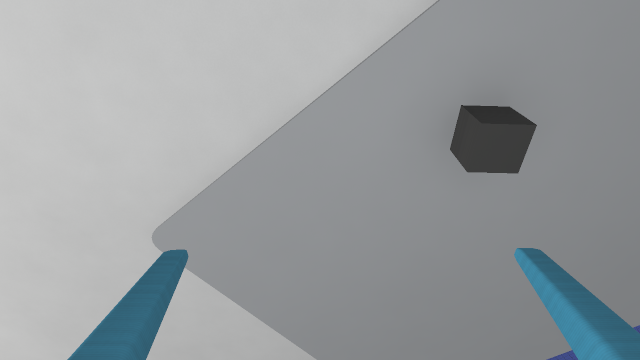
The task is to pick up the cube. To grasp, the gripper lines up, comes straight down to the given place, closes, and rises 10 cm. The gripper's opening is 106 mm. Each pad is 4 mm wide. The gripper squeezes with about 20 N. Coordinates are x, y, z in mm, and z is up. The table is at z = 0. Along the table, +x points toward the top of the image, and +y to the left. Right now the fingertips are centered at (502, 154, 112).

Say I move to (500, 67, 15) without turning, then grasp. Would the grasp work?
Yes

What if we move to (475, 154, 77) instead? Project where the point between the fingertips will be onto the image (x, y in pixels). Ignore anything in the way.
(342, 242)

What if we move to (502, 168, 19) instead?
(312, 136)

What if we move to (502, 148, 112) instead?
(369, 252)

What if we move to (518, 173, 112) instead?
(287, 213)
